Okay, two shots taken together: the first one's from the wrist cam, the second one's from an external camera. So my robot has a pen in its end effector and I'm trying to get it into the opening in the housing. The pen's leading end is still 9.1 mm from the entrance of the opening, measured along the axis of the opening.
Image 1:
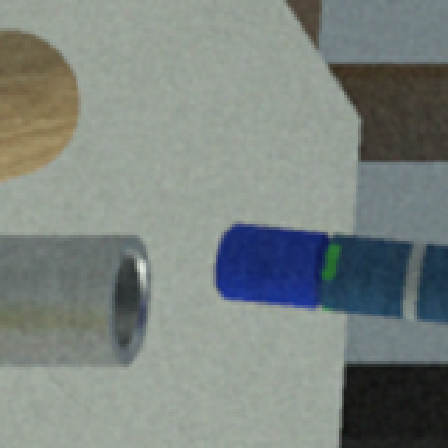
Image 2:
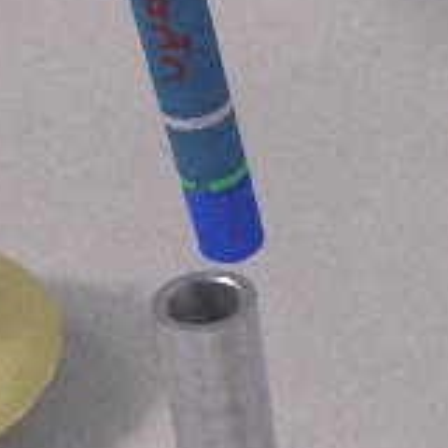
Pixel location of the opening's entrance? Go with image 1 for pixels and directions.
(130, 300)

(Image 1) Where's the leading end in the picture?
(222, 260)

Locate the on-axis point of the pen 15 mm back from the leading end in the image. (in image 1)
(354, 274)

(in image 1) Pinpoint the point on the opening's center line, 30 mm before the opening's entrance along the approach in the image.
(401, 300)

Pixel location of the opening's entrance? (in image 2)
(204, 299)

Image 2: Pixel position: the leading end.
(233, 247)

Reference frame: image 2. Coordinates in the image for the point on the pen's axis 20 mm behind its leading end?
(199, 118)

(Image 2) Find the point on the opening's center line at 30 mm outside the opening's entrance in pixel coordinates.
(173, 100)

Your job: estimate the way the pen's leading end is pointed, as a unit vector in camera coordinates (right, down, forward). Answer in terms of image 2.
[0.12, 0.71, 0.70]

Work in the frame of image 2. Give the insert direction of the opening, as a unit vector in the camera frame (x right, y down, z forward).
[0.03, 0.76, 0.65]

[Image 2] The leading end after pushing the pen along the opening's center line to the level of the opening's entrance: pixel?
(241, 304)

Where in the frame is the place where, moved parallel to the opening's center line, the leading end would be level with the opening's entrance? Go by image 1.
(141, 260)

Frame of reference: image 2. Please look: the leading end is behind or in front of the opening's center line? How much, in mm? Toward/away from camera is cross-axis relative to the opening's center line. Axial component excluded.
in front, 2.3 mm

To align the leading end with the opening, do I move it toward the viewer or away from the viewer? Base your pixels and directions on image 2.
away

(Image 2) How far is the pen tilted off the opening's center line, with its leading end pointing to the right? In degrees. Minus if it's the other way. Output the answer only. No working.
6

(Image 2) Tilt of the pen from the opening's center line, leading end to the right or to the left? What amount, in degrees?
right, 6°

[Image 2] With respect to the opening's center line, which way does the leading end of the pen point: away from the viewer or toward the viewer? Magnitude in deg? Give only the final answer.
away, 3°

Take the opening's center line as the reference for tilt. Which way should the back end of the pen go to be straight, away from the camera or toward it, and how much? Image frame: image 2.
Away from the camera, 3 degrees.
